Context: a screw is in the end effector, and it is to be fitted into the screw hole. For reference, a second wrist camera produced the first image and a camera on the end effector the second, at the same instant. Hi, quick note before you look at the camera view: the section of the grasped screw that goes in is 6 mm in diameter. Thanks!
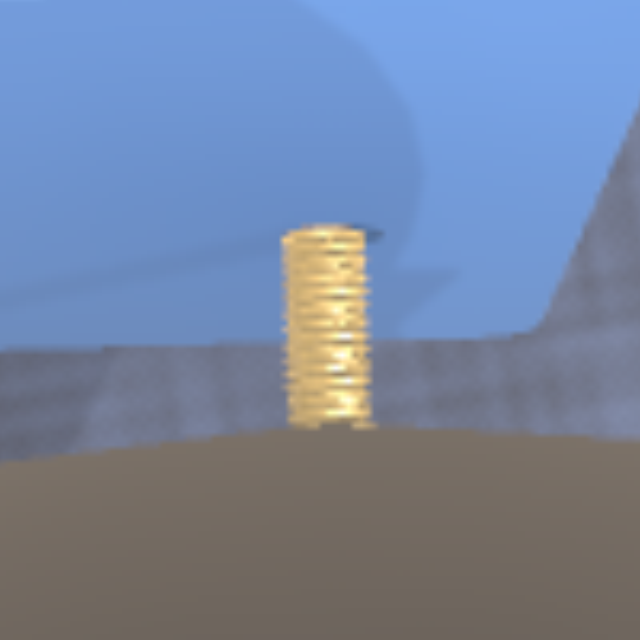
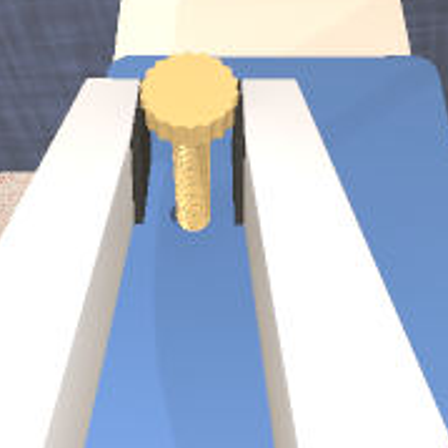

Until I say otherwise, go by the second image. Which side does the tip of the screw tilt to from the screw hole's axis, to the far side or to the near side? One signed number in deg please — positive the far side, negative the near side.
+1
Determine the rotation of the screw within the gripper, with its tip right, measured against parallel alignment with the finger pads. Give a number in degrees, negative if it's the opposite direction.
0
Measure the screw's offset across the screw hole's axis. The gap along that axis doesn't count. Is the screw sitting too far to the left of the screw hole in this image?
No
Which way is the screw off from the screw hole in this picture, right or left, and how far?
Right, 0.8 mm
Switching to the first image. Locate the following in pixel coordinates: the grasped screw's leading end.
(323, 236)
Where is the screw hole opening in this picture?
(334, 235)
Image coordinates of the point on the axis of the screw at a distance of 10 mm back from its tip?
(328, 376)
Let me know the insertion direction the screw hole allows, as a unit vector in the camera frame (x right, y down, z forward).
[-0.03, -1.00, 0.09]
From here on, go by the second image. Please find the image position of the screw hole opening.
(189, 214)
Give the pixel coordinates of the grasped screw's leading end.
(193, 217)
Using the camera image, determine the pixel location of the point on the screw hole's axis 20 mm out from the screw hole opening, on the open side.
(187, 148)
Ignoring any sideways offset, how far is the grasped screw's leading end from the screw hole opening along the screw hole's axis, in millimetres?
0.2 mm
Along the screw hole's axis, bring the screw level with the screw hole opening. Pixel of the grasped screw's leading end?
(193, 218)
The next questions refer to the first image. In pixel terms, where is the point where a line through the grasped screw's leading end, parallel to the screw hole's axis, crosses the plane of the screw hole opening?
(323, 233)
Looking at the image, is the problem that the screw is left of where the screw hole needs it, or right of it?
It's left of it.
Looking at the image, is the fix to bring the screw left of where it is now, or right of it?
The fix is to bring it right.
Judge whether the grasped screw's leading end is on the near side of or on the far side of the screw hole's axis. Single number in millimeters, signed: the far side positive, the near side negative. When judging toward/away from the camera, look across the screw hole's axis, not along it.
-0.8
